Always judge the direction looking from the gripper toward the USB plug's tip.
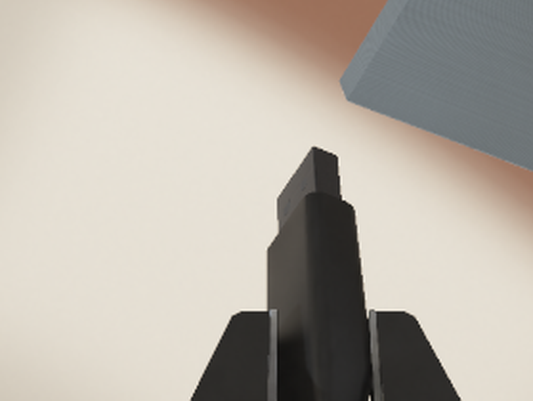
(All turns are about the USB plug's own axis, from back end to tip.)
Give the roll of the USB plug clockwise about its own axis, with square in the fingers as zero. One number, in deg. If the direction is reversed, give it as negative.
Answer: +29
